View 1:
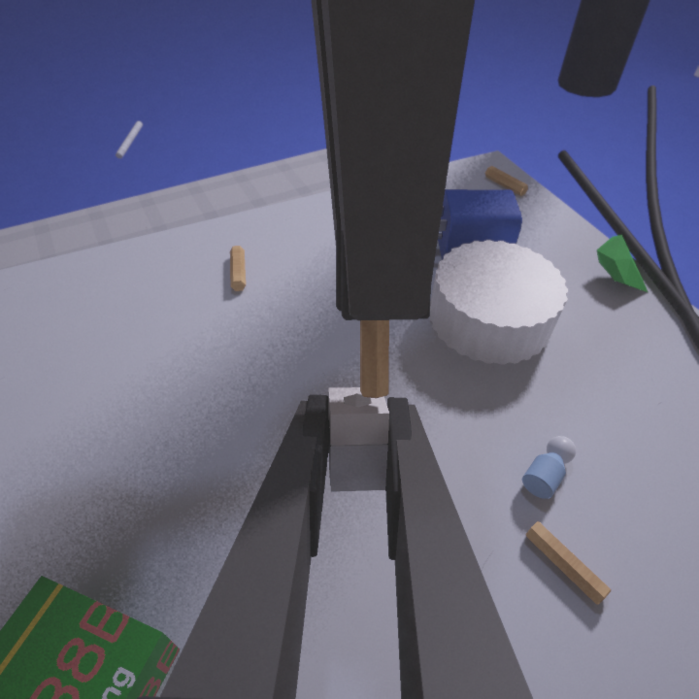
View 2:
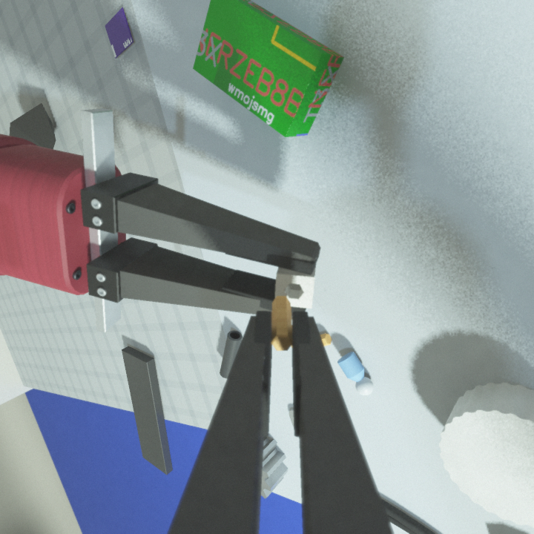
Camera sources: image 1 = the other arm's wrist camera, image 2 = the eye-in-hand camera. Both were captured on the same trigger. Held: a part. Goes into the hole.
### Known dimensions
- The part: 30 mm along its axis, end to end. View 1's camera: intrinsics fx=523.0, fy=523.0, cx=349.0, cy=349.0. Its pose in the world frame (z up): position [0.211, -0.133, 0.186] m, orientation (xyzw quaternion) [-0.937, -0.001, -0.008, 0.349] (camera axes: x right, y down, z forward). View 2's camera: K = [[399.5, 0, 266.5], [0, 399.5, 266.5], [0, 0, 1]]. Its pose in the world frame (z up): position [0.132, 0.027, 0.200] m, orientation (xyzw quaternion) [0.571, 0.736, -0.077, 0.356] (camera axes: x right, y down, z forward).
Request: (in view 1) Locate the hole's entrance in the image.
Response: (357, 399)

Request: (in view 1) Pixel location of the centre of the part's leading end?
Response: (374, 394)

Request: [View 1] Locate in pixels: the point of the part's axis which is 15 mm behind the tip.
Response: (374, 338)

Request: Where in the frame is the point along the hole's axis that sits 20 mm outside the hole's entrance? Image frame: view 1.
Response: (358, 330)

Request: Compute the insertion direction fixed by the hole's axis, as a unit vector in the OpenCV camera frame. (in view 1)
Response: [-0.01, 0.94, 0.35]

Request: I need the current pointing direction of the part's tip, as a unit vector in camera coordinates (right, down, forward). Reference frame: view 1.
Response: [0.01, 0.98, 0.22]

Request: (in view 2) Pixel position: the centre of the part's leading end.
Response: (281, 302)

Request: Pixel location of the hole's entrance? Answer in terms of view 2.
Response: (294, 291)

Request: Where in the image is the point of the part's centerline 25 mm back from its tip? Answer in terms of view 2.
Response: (282, 335)

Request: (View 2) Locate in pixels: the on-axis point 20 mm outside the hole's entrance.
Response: (289, 315)

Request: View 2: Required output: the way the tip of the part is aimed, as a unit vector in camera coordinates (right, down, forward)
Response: [0.02, -0.42, 0.91]

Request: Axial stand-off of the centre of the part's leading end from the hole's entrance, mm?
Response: 3.9 mm

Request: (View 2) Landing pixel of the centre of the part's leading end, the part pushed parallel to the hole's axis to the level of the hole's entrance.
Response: (282, 298)

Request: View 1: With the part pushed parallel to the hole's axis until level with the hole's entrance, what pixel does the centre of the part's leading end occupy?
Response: (373, 407)

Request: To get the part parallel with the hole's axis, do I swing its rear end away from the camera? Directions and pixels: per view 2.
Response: yes

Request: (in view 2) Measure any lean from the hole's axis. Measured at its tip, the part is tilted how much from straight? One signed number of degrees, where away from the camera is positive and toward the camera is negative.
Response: +2°

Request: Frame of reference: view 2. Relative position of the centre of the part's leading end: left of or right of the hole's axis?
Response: left

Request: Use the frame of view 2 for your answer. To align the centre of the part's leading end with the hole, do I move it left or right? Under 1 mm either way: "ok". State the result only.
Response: right

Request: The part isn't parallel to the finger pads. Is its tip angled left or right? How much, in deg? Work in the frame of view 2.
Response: left, 1°

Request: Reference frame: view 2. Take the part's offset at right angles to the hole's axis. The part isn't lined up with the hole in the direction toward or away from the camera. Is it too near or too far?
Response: Too far

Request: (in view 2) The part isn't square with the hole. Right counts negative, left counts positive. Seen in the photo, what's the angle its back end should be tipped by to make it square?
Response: 7°

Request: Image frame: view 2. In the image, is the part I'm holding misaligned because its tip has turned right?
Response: No

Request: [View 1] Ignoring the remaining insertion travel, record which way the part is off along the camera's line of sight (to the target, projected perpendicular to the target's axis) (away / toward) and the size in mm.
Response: Toward, 4.4 mm

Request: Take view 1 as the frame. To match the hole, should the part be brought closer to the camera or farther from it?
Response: Farther
